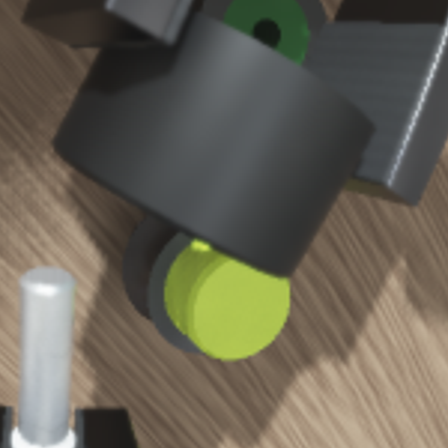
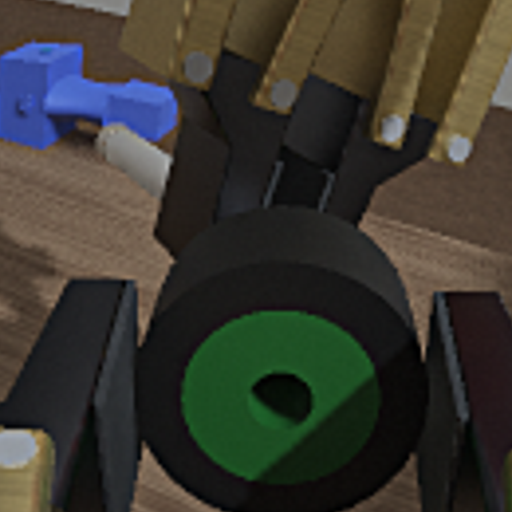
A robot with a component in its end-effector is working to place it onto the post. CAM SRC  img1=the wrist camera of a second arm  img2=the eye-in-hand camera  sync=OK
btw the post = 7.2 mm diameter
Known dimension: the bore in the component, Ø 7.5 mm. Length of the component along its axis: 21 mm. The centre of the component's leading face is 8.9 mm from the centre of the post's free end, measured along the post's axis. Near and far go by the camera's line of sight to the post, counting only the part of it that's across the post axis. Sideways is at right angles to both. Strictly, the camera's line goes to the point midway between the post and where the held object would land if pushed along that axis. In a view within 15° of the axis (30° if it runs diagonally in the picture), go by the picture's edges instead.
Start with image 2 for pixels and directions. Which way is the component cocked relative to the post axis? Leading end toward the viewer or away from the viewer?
away
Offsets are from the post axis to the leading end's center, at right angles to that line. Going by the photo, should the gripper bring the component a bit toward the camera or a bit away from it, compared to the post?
A bit away from the camera, 13.3 mm.
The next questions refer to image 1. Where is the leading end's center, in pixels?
[170, 210]
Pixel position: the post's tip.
[47, 276]
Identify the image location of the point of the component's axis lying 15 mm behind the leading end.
[228, 106]
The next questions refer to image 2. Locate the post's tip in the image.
[346, 309]
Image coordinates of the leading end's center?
[283, 326]
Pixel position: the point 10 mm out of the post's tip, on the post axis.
[380, 333]
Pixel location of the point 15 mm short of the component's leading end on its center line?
[281, 376]
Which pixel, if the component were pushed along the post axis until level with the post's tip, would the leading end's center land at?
[255, 303]
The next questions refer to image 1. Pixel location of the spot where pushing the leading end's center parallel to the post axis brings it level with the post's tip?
[164, 274]
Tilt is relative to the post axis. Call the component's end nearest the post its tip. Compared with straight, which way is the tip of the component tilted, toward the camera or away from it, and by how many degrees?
Toward the camera, 12°
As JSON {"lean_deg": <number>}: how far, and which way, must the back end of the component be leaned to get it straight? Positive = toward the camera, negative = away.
{"lean_deg": 12}
